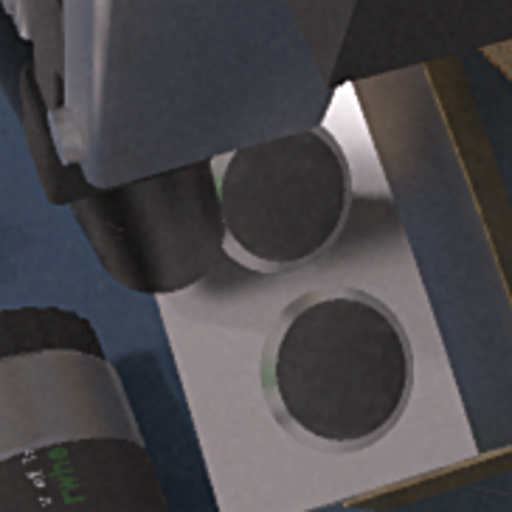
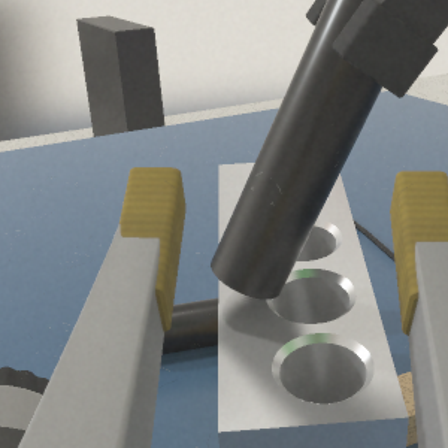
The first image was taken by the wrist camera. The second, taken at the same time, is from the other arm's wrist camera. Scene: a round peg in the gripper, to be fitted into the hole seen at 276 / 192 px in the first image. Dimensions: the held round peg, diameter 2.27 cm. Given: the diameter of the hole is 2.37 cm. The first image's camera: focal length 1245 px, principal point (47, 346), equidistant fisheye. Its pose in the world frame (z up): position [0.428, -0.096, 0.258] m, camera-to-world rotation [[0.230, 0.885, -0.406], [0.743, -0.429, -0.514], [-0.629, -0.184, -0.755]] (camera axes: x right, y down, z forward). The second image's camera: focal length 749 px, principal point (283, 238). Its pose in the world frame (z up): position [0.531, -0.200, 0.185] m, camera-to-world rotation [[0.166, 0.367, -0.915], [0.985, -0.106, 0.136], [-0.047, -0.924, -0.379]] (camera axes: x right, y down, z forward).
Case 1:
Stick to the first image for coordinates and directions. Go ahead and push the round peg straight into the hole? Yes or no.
No. Tilt the round peg's back end 19 deg down in the image and 19 deg away from the camera, pivoting on its leading end. Move the round peg 10.5 mm up in the image and 16.3 mm towards the camera. Then guide it straight in.
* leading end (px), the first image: (158, 230)
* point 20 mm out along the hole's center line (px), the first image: (221, 177)
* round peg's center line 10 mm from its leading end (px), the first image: (150, 209)
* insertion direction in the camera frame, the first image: [0.59, 0.00, 0.81]
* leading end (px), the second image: (246, 276)
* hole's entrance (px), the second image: (311, 294)
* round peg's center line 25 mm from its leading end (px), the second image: (279, 205)
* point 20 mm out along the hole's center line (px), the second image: (310, 240)
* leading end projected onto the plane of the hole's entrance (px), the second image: (247, 299)
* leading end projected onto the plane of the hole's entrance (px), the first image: (183, 234)
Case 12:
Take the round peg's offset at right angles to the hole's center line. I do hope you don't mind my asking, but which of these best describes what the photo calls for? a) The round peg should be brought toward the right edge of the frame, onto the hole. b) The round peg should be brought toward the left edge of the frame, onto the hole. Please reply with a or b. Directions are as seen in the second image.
a
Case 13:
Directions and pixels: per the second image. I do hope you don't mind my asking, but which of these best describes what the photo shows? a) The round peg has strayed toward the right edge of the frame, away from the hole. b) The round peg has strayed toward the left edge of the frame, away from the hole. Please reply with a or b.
b
